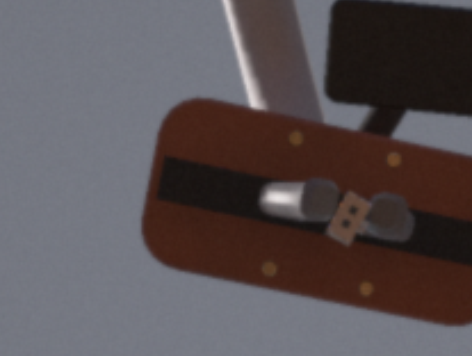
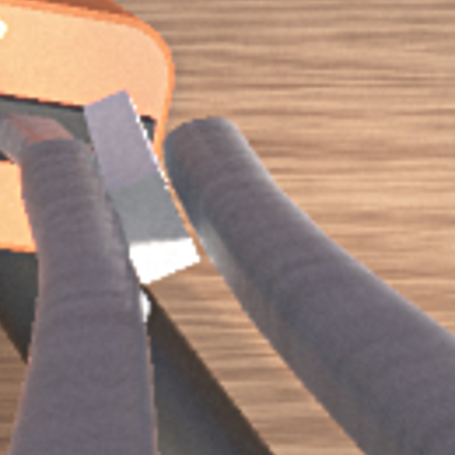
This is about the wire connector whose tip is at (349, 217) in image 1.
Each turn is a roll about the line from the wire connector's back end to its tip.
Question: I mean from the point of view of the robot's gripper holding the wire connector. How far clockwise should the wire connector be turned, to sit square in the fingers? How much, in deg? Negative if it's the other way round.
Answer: +17.5
